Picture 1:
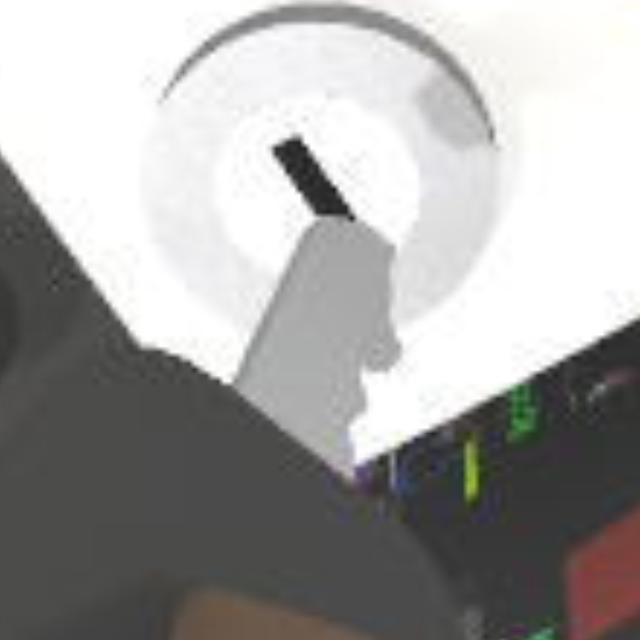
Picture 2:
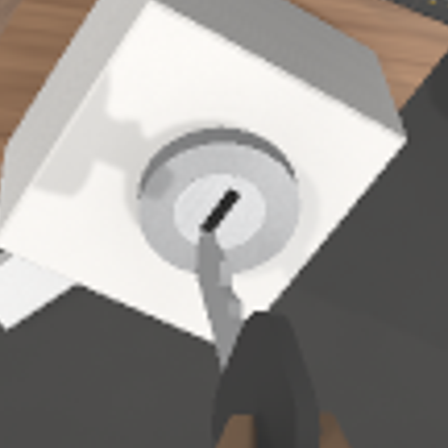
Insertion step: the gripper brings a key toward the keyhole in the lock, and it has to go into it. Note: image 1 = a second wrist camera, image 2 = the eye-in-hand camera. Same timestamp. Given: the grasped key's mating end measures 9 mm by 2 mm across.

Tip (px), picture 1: [372, 244]
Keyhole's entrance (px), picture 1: [318, 190]
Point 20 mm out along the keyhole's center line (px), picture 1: [297, 315]
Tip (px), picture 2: [206, 238]
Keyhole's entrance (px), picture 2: [219, 212]
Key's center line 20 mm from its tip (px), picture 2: [233, 331]
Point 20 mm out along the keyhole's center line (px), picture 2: [228, 289]
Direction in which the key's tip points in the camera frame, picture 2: [-0.25, -0.66, 0.71]
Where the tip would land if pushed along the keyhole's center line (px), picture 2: [202, 195]
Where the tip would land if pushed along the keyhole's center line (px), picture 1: [377, 177]
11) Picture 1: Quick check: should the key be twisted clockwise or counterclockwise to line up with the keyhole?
clockwise
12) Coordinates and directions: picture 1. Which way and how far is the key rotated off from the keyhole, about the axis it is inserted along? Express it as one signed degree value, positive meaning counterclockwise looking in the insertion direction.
+17.1°
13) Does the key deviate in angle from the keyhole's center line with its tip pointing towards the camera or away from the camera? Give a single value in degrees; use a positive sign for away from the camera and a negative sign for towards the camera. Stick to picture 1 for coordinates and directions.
-5.4
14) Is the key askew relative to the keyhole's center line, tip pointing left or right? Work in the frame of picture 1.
Right
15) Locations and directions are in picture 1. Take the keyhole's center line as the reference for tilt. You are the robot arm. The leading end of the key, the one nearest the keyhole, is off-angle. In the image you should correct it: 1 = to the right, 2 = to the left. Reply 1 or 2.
2
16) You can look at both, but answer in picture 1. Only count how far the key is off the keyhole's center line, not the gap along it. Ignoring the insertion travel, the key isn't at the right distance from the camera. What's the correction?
Move it farther from the camera.
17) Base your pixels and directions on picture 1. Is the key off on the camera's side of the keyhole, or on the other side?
the camera's side
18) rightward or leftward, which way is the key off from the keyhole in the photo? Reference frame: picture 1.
rightward
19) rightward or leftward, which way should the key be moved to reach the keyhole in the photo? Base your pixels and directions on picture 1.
leftward
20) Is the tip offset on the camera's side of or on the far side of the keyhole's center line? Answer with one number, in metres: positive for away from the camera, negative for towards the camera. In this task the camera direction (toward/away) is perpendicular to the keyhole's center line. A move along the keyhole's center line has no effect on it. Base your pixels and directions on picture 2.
-0.0036
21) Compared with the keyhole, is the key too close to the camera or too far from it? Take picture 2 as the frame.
Too close
